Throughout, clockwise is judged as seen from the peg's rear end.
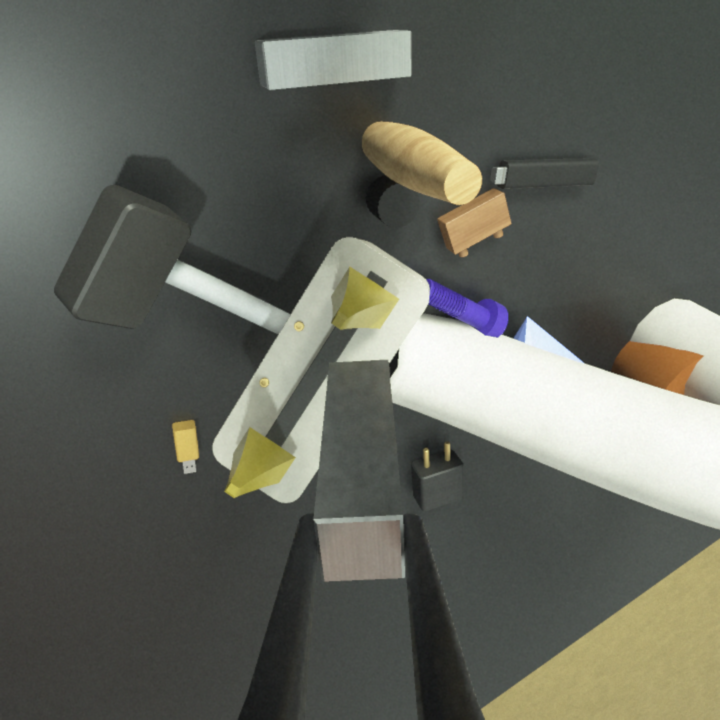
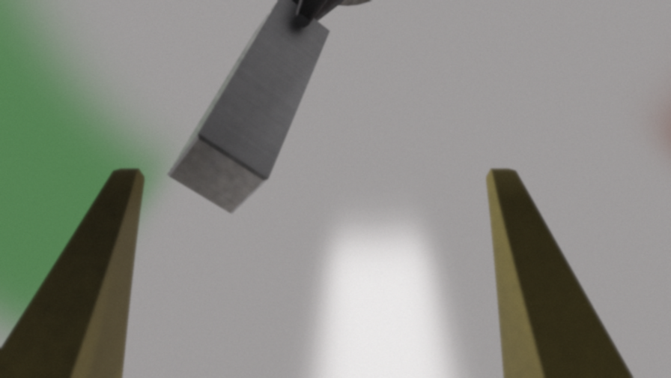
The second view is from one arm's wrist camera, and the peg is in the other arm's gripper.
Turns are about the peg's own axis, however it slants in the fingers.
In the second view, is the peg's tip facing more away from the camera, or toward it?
toward
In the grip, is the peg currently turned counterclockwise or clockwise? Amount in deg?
counterclockwise, 3.6 deg
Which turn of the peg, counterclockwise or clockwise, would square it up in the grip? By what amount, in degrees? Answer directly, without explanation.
clockwise, 3.6 deg
